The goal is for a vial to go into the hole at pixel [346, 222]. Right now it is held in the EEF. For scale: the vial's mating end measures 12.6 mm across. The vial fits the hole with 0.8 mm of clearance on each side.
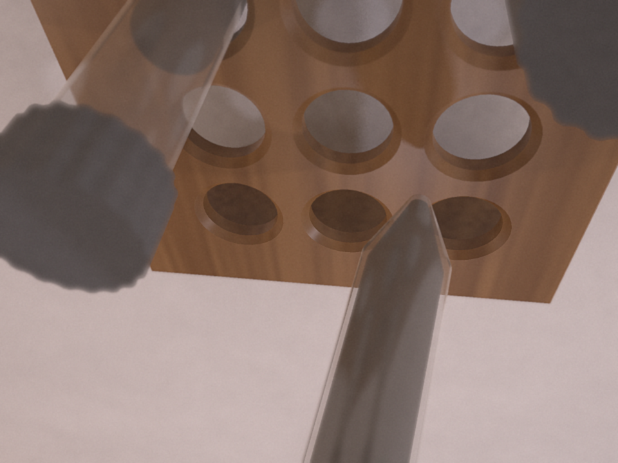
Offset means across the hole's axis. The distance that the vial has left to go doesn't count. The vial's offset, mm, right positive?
11.6 mm
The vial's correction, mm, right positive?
-11.6 mm
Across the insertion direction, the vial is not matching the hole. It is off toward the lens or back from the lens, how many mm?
Toward the lens, 14.2 mm.
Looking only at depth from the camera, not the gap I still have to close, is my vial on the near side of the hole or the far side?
It's on the near side.
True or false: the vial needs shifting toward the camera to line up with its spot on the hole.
False
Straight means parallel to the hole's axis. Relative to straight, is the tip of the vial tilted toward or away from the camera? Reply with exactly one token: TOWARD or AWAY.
TOWARD
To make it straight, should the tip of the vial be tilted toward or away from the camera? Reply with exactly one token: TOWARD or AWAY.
AWAY
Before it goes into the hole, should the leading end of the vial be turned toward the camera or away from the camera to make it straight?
away
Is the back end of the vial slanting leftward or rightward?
It slants leftward.
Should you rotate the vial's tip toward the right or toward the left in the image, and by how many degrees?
Toward the left, 9°
